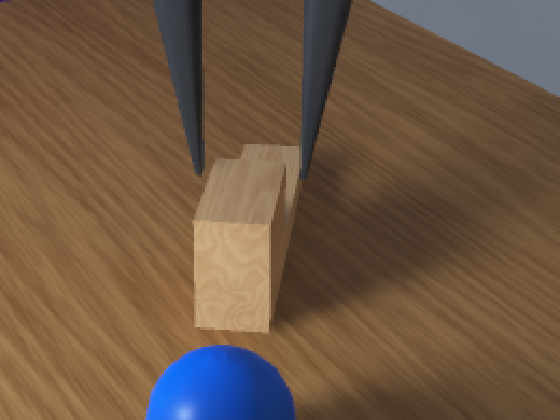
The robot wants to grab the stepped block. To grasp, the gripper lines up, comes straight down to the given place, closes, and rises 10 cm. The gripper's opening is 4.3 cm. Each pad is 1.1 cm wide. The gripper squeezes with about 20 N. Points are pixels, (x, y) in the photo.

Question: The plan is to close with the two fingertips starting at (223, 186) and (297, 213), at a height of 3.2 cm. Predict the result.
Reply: It slips out as the fingers close.
